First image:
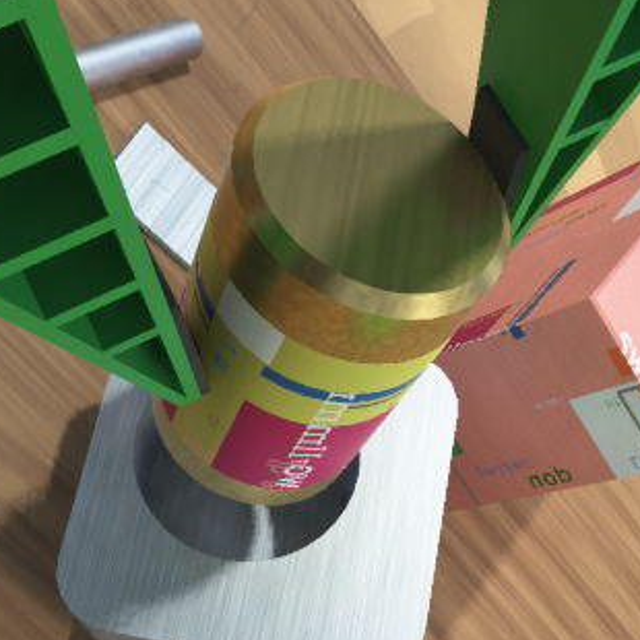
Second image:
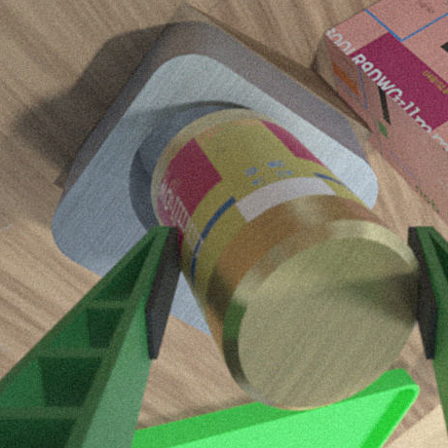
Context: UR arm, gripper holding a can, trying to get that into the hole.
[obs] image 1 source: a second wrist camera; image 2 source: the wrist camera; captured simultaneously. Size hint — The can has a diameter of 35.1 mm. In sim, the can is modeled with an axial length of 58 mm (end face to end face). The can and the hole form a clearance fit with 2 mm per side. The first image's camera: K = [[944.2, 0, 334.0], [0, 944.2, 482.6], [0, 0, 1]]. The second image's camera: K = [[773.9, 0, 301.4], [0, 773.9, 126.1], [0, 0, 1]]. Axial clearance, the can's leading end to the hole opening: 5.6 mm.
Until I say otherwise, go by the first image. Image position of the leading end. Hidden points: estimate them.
[254, 413]
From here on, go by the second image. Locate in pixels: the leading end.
[227, 180]
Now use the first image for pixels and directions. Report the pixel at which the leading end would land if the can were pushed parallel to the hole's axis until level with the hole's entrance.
[253, 425]
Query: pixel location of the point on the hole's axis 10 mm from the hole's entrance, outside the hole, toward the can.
[249, 430]
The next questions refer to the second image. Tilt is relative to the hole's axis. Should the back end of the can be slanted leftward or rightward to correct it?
It should be slanted leftward.
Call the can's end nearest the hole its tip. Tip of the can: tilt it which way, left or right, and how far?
15° to the right
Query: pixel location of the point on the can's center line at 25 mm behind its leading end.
[264, 231]
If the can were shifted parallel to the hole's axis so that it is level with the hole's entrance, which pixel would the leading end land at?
[226, 170]
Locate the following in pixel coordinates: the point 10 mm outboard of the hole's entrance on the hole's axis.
[215, 205]
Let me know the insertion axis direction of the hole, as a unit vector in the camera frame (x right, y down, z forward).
[-0.12, -0.36, 0.92]
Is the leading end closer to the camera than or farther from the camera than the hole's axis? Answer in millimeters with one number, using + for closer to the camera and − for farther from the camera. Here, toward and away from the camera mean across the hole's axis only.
3.7
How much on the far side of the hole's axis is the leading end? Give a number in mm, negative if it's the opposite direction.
-3.7
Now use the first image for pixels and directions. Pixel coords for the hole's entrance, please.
[248, 451]
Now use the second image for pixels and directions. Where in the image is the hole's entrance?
[214, 185]
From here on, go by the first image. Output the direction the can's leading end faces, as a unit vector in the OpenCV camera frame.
[-0.33, 0.40, 0.86]
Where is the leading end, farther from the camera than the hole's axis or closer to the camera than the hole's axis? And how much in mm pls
4.7 mm farther
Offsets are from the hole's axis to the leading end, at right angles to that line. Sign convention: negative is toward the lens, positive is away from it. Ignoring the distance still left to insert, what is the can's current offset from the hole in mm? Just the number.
4.7
